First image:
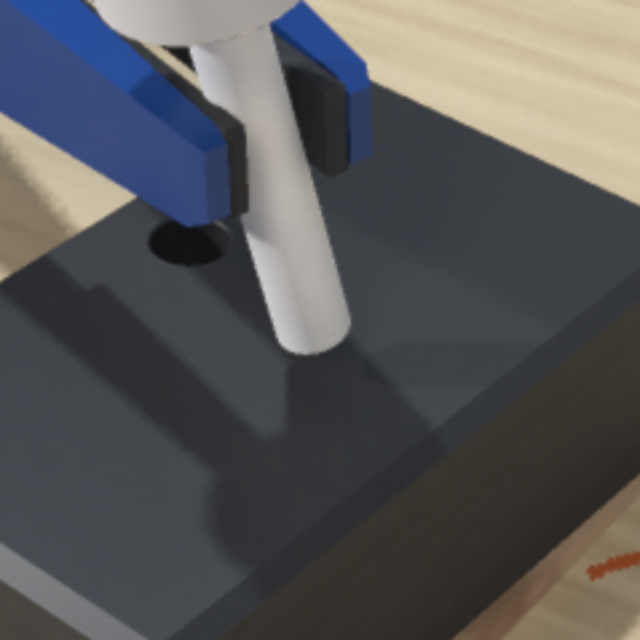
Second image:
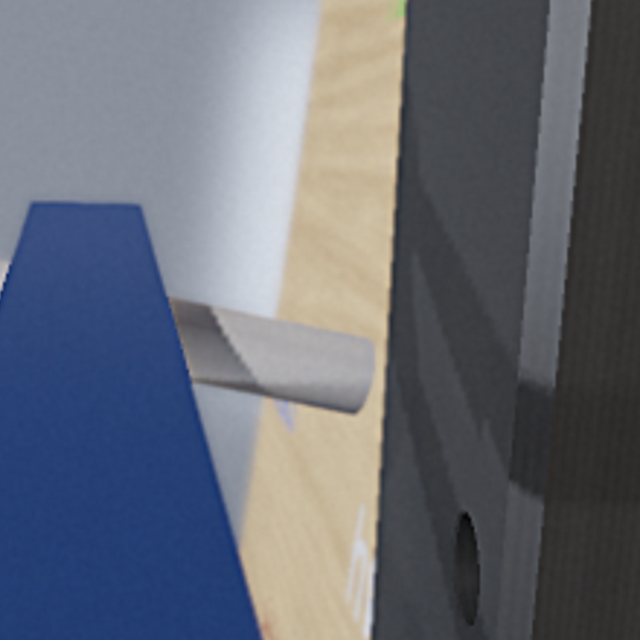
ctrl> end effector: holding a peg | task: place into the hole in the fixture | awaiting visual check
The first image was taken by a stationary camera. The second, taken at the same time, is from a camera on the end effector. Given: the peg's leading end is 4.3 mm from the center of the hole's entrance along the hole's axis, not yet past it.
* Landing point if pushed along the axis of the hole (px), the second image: (414, 376)
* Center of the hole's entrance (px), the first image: (190, 240)
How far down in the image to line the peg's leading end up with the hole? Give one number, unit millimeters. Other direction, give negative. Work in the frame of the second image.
14.1
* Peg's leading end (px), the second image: (360, 376)
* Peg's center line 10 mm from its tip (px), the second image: (242, 352)
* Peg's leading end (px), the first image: (313, 326)
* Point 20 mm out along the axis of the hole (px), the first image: (188, 56)
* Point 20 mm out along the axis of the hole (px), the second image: (170, 567)
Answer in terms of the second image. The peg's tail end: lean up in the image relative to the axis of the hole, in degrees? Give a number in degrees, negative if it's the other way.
10
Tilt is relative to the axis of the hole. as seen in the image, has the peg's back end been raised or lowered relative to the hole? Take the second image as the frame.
it's been raised.
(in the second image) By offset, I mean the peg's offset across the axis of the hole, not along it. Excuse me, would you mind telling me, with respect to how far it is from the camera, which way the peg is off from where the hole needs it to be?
Too far from the camera
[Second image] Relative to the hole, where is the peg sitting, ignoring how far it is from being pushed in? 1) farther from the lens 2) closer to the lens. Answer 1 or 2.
1
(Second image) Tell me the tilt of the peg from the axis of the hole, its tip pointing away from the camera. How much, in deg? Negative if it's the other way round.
10
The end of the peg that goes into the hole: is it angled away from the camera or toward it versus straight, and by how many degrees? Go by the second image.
Away from the camera, 10°
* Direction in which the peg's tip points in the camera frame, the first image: [0.20, 0.75, 0.63]
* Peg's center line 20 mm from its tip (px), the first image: (263, 154)
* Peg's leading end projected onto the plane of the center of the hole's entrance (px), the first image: (312, 366)
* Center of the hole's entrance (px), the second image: (465, 569)
